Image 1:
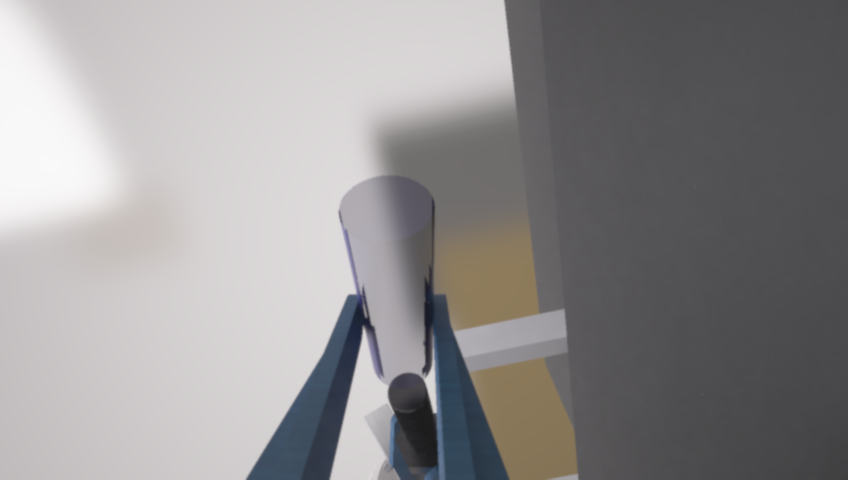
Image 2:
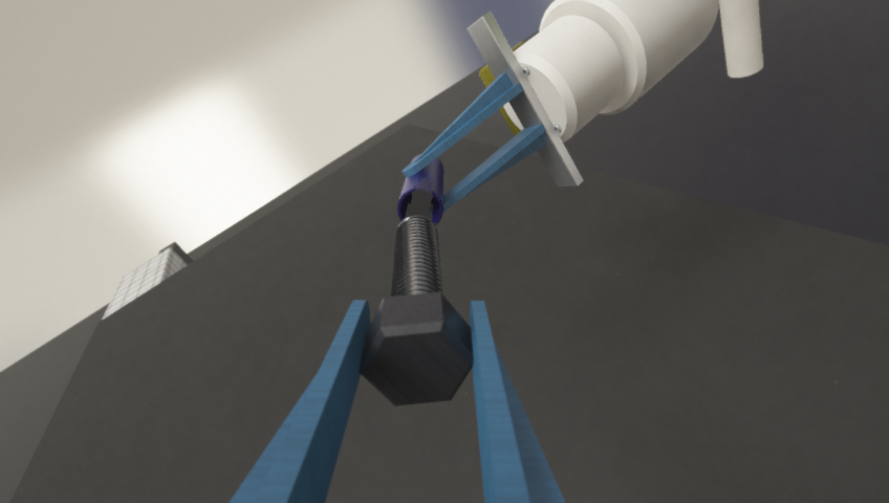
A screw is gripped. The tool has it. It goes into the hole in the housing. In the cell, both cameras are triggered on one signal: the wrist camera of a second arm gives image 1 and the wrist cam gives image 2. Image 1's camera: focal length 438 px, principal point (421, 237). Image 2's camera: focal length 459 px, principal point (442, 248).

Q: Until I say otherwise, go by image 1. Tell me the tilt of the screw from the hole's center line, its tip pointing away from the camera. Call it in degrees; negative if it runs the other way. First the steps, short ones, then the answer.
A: Tip at (406, 391)
50 mm back along its center line: (421, 432)
If it were straight, that would be at (411, 432)
The difference has a component of 1.6 px toward the camera
At about 2.24 px/mm, that's 1.6 / 2.24 = 0.7 mm
Its rear end leans asin(0.7 / 50) = 1° that way, so its tip points away from the camera
Answer: 1
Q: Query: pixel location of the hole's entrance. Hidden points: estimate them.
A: (402, 359)
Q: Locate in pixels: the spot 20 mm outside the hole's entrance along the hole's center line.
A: (405, 383)
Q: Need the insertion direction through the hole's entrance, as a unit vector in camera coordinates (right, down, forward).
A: [-0.01, -0.65, -0.76]
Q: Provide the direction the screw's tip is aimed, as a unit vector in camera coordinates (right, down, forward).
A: [-0.11, -0.65, -0.75]
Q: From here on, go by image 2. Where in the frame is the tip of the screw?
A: (417, 233)
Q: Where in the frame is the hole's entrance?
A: (420, 210)
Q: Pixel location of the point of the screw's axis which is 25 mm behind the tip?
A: (417, 266)
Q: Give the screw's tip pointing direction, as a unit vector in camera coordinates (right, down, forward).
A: [-0.05, -0.47, 0.88]
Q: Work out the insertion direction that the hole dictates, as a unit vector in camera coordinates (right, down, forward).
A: [0.01, -0.39, 0.92]
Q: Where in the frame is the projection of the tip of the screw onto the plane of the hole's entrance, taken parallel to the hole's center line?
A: (420, 210)
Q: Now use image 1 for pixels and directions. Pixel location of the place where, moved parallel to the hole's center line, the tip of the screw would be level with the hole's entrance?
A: (403, 359)
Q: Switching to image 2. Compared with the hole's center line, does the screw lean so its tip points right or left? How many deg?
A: 4° left
